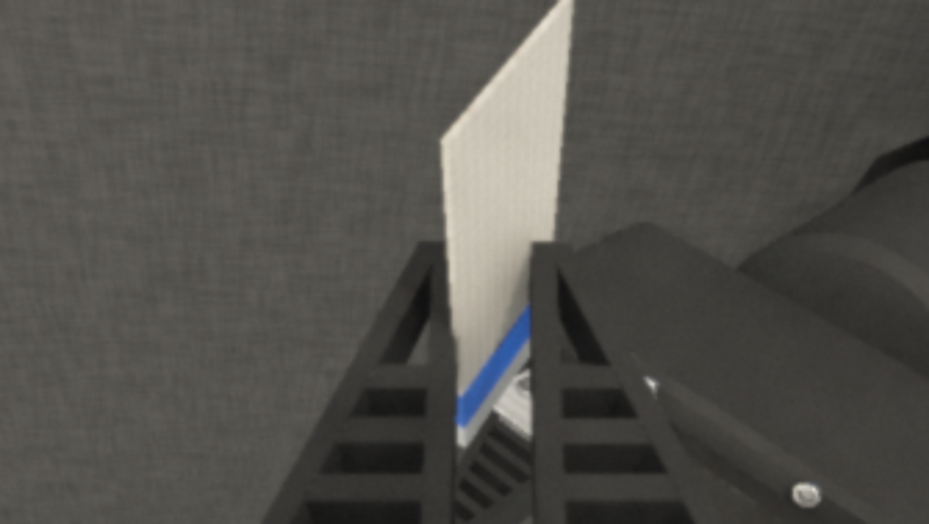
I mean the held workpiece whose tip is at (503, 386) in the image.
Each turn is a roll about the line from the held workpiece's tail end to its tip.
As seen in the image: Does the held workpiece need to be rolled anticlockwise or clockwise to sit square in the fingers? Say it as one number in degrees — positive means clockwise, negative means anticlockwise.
-32
